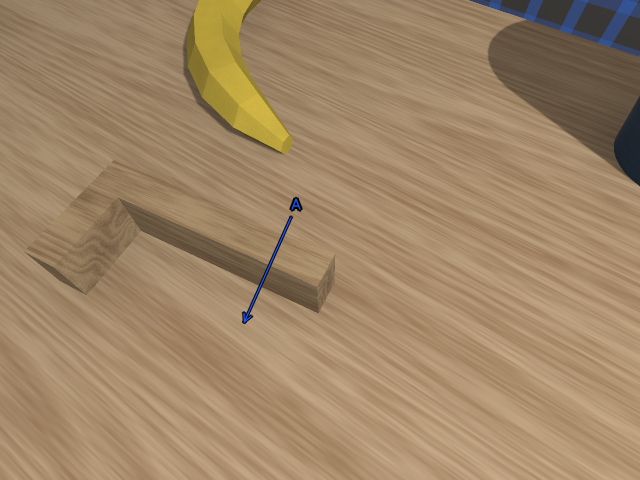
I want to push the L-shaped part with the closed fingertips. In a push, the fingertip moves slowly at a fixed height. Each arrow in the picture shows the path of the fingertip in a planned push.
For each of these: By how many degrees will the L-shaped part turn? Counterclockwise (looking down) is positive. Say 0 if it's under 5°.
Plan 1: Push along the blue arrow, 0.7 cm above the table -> -37
